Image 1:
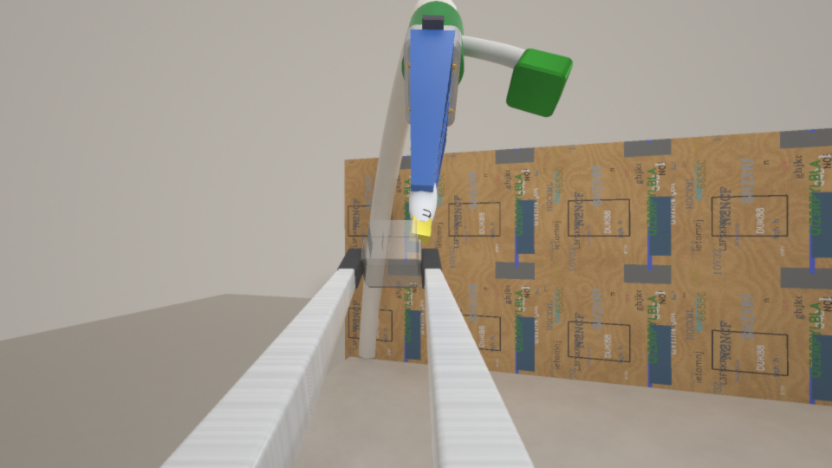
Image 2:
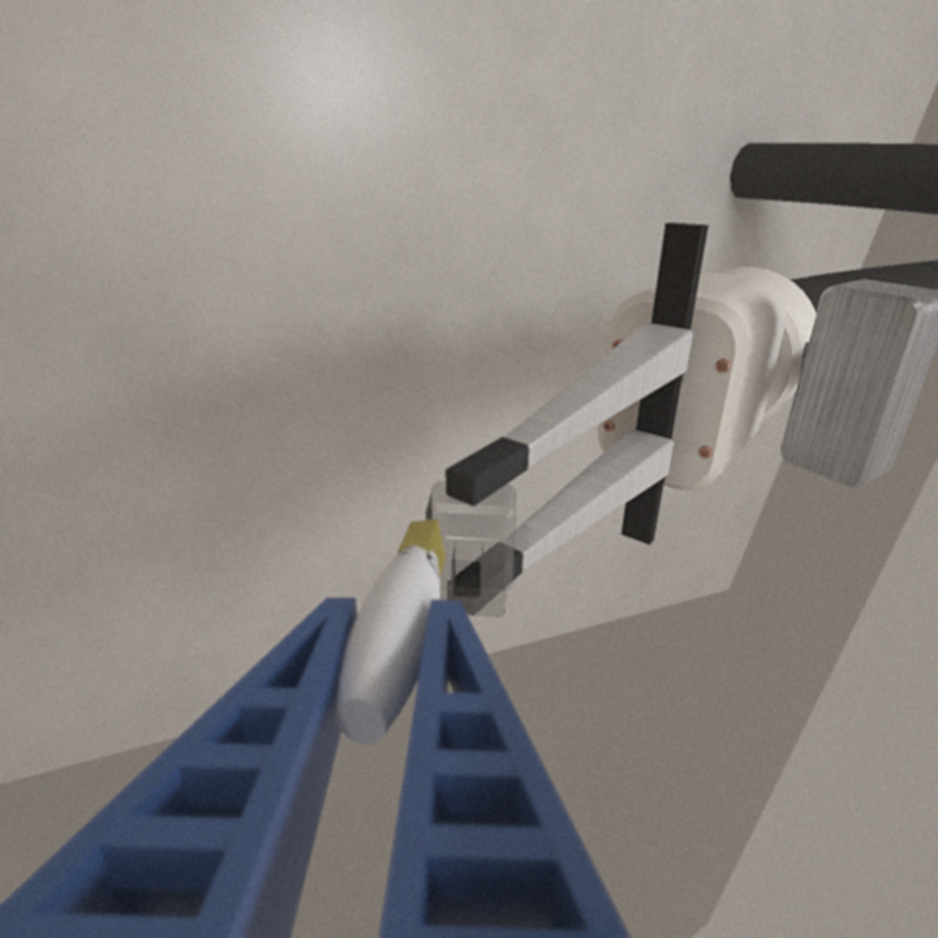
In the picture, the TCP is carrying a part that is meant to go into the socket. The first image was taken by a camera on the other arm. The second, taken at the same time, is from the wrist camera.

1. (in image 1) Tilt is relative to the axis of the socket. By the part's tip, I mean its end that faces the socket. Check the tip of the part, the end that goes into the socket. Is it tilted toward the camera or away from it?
Toward the camera

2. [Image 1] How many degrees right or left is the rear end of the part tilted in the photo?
4° right.

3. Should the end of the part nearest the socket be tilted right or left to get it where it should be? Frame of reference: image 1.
right

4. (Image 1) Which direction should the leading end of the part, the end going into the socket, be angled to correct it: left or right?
right

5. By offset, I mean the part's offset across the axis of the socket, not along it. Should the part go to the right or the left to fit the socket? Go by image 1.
It should go to the left.

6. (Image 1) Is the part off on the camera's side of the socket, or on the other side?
the other side
